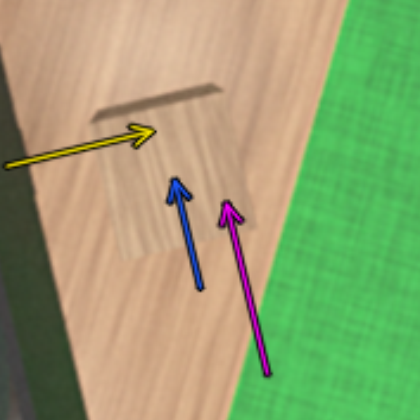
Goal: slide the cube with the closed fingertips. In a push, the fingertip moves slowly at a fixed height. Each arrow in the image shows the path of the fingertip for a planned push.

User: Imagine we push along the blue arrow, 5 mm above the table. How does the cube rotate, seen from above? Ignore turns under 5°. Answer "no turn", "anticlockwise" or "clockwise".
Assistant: no turn
